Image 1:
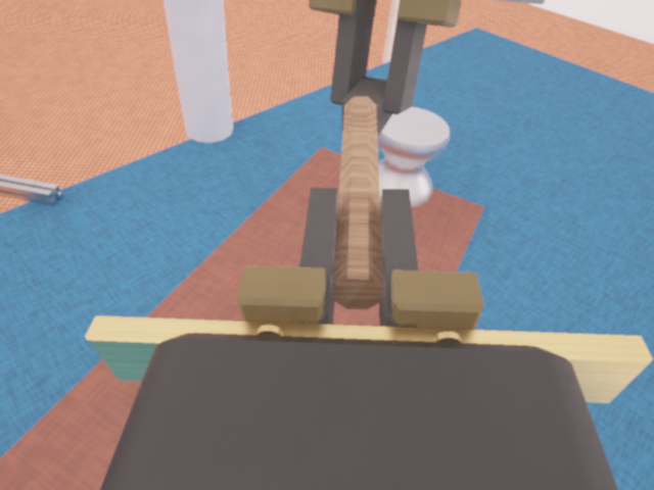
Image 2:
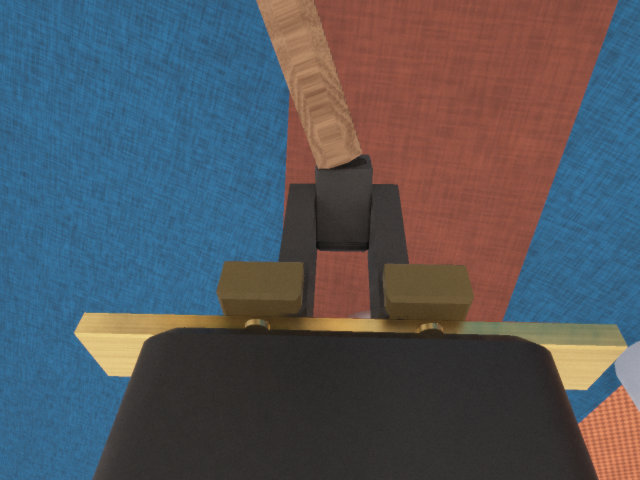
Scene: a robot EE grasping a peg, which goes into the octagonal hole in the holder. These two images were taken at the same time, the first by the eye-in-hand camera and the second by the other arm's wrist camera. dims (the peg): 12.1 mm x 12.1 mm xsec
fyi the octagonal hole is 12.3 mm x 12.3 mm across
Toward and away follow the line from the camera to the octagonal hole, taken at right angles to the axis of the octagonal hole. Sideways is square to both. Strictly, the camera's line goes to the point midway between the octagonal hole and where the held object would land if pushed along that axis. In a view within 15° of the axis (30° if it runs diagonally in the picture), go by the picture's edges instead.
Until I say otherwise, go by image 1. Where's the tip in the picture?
(360, 111)
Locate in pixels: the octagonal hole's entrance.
(359, 121)
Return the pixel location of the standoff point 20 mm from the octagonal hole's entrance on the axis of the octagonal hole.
(340, 146)
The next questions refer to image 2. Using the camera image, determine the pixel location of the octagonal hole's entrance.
(343, 161)
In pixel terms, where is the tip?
(340, 158)
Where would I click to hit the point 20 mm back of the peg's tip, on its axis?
(314, 83)
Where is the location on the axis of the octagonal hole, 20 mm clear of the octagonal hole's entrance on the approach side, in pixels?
(345, 85)
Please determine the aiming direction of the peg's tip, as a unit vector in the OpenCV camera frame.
[0.34, 0.86, 0.39]
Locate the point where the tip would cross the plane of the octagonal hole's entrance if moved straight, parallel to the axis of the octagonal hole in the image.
(339, 166)
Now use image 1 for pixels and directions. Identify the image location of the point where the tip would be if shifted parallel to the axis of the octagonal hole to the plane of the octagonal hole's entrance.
(362, 108)
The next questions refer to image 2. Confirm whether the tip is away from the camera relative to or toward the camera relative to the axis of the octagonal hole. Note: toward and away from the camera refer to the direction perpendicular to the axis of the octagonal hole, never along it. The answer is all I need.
toward
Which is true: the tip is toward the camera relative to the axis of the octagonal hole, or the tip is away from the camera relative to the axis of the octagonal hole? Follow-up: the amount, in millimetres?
5.7 mm toward
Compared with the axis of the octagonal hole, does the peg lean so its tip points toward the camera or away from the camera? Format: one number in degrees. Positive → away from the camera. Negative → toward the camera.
-1
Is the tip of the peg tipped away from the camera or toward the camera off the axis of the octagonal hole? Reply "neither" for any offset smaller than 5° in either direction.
neither
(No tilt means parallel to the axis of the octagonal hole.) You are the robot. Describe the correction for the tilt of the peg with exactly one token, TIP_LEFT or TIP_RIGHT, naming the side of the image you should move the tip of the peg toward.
TIP_LEFT
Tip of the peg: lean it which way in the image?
Left
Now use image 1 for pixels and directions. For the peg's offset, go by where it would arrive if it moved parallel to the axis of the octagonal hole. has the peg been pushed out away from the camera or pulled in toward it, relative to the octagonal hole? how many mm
pulled in toward the camera, 5.4 mm
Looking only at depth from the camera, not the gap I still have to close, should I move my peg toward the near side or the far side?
Toward the far side.
